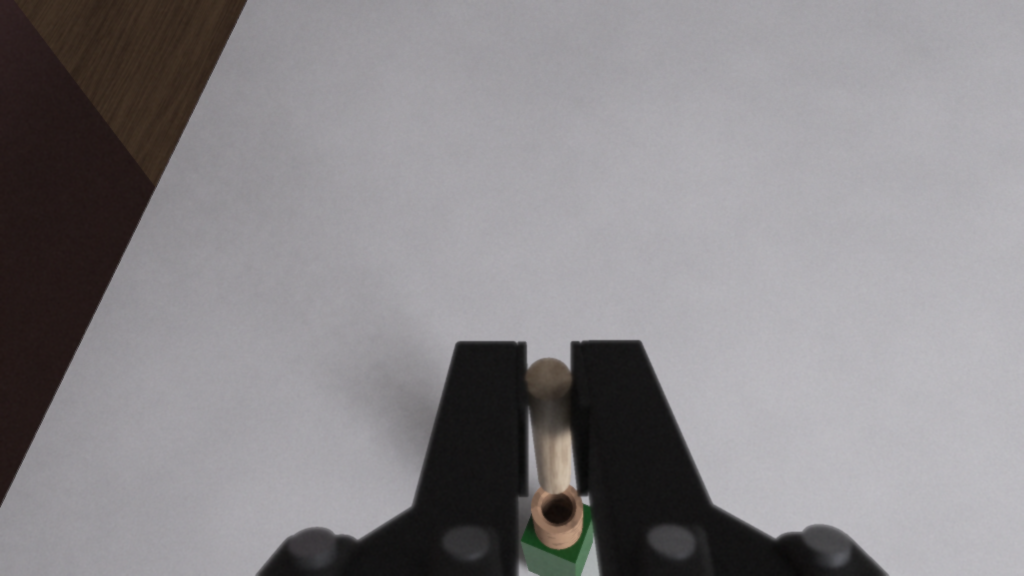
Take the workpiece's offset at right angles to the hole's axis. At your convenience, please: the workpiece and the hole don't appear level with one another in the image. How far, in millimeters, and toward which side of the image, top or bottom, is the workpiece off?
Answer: Toward the bottom, 0.8 mm
